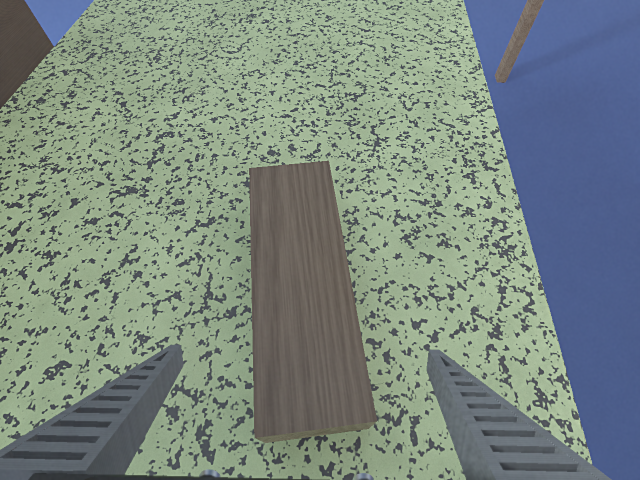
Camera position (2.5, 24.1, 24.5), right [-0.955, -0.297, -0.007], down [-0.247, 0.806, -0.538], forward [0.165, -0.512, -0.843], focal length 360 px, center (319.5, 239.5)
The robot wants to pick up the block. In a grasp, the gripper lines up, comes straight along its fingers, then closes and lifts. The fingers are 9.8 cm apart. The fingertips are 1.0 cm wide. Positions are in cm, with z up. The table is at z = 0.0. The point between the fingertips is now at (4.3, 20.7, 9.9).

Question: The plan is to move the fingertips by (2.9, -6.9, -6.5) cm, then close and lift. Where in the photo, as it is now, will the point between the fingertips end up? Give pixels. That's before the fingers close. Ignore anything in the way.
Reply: (299, 268)

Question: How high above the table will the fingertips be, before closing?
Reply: 3.4 cm

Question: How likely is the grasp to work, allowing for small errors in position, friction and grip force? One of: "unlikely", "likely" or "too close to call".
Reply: likely

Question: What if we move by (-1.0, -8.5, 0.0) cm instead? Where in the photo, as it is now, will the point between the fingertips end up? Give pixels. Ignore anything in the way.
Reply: (375, 203)

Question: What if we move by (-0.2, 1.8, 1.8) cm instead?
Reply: (290, 396)

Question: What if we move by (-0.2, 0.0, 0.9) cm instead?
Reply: (308, 353)

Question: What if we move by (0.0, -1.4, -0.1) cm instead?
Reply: (315, 325)
